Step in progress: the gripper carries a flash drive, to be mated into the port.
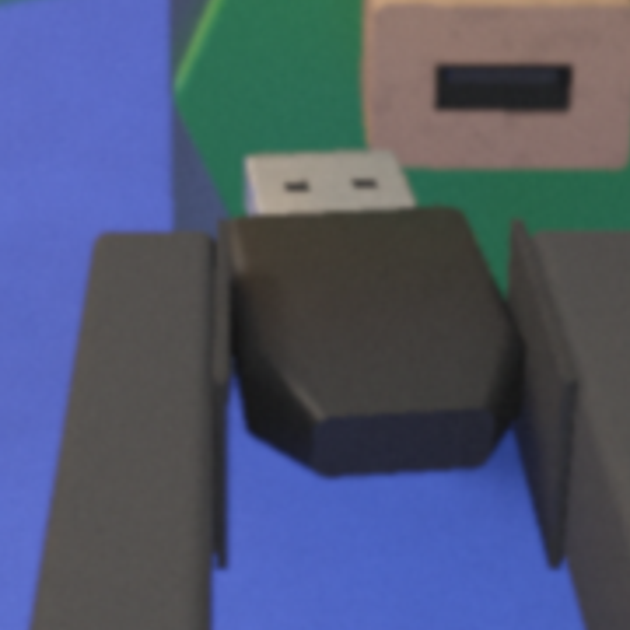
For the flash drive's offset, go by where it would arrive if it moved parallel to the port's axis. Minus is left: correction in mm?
16.6 mm

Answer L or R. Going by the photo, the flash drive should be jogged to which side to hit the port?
R

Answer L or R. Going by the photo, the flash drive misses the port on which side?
L

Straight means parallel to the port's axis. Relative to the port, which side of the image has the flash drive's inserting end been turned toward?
Left
